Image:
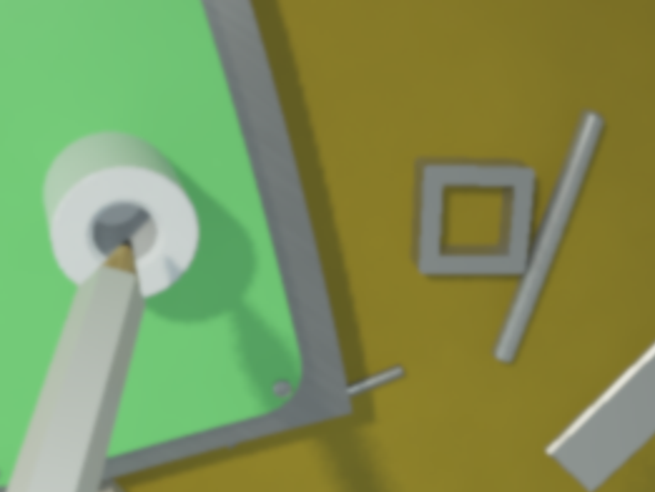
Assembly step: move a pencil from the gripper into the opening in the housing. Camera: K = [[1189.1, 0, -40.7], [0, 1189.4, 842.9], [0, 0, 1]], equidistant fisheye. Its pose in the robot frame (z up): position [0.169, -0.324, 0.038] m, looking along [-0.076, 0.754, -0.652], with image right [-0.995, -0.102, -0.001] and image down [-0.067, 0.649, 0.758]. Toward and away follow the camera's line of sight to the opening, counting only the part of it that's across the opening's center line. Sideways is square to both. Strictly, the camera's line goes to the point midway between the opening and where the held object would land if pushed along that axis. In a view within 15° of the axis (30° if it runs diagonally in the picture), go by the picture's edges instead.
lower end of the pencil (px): [128, 241]
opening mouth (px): [125, 235]
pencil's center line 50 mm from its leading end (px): [78, 406]
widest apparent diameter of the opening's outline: 66 px
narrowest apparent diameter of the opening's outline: 59 px
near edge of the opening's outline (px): [115, 207]
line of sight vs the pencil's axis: 28 degrees
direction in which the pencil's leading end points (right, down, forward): [0.24, -0.82, 0.52]
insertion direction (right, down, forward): [0.00, -0.76, 0.65]
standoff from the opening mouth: 12.6 mm
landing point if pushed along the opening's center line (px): [120, 217]
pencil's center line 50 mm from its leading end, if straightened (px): [172, 371]
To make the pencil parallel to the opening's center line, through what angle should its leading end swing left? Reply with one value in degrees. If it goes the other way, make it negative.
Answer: +16
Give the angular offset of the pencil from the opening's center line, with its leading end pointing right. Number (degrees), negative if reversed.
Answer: +16
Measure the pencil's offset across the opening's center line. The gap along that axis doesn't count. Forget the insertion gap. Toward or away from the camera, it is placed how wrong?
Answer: Too much toward the camera
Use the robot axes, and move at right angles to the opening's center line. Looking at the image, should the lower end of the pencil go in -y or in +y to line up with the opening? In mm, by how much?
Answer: +y, 3.3 mm
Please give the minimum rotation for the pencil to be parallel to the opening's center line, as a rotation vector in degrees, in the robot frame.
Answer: [9, -13, 0]
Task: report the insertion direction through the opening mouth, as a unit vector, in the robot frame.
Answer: [0.00, 0.00, -1.00]
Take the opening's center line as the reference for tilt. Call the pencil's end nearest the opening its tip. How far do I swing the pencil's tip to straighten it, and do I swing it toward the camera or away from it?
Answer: 2°, away from the camera
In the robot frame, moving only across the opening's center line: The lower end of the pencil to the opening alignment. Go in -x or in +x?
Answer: -x
